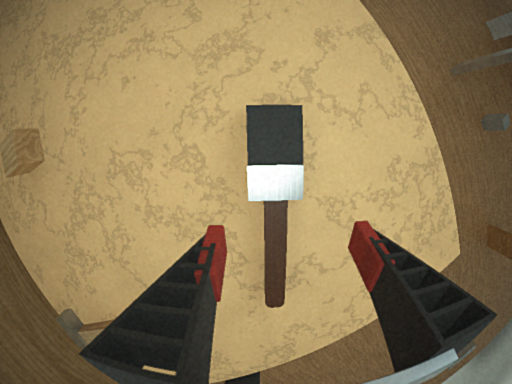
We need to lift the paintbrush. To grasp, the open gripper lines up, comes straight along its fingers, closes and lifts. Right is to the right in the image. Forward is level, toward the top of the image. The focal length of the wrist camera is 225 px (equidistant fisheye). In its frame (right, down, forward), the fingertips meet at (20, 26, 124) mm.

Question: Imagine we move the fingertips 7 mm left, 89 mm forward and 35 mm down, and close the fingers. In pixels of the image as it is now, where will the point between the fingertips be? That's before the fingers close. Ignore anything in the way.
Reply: (274, 90)

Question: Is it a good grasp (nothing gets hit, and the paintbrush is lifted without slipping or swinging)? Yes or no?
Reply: No
